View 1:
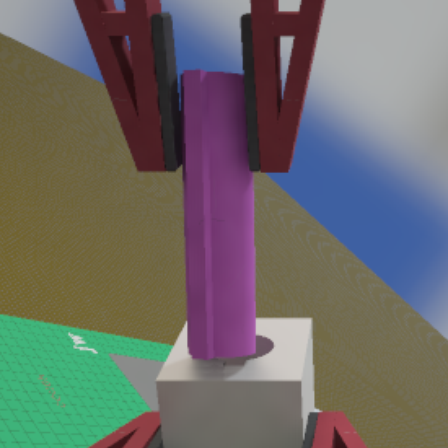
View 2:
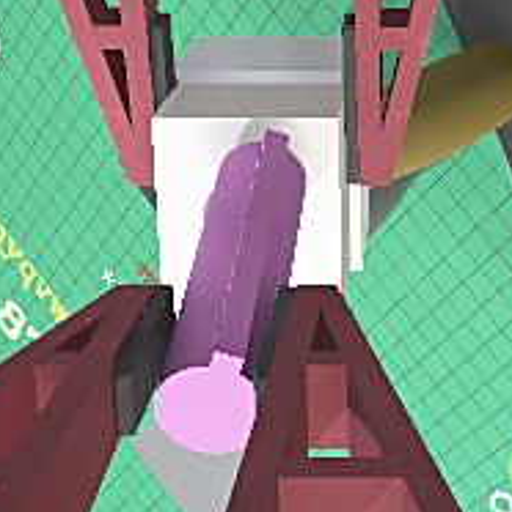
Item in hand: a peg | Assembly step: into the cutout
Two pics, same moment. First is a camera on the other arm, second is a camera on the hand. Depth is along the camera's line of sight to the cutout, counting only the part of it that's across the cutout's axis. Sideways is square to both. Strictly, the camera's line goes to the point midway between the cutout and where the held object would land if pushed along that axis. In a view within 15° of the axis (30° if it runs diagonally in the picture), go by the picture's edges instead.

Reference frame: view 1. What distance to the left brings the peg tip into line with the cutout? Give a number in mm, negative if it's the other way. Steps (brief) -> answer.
Leading end at (222, 352), cutout at (240, 346)
Gap along the axis ≈ 1.6 mm
Pushed straight in, it lands at (222, 360)
Its miss has a component of 18.2 px to the left
Scale that way ≈ 5.62 px/mm
Offset = 18.2 / 5.62 = 3.2 mm
Answer: -3.2
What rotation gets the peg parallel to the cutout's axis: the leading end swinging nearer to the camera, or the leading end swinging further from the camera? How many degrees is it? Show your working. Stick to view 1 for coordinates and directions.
If it were straight, the peg would be seen about 66° from end-on
It's seen about 80° from end-on
Its back end leans 80 - 66 = 14° further from the camera, so its leading end points nearer to the camera
Answer: 14° further
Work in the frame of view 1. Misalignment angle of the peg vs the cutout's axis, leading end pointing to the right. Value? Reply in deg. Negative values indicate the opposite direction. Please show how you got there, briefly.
Leading end at (222, 352)
30 mm back along its center line: (218, 178)
If it were straight, that would be at (208, 182)
The difference has a component of 9.7 px to the right
At about 6.12 px/mm, that's 9.7 / 6.12 = 1.6 mm
Its back end leans asin(1.6 / 30) = 3° that way, so its leading end points to the left
Answer: -3
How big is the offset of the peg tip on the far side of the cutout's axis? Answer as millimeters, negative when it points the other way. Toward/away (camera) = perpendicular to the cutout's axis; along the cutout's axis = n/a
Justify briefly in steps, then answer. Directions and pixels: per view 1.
View 1: leading end at (222, 352), cutout at (240, 346)
View 2: leading end at (262, 180), cutout at (248, 218)
Let g be the gap along the axis, d the offset away from view 1's camera, and s the offset to the right in view 1
s ≈ -3.2 mm
In view 1 it looks -0.7 mm out along the axis: 0.92 g + 0.4 d = -0.7
In view 2 it looks -5.4 mm out along the axis: 0.34 g + 0.79 d + 0.51 s = -5.4
Solving: g = 1.6 mm, d = -5.5 mm
Answer: -5.5
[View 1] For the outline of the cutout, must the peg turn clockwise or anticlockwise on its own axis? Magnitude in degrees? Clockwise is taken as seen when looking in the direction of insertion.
19° anticlockwise
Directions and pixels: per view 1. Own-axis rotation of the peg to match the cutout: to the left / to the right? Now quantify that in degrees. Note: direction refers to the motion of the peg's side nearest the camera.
19° right
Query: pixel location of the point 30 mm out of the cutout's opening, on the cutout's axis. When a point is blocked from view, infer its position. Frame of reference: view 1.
(228, 184)
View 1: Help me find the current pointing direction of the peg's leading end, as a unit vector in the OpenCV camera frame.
[-0.01, 0.98, 0.18]
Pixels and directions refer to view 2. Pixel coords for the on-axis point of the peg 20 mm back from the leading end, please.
(243, 266)
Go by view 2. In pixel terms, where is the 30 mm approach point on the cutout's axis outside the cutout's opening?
(215, 302)
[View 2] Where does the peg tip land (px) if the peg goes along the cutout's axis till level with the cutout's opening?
(263, 176)
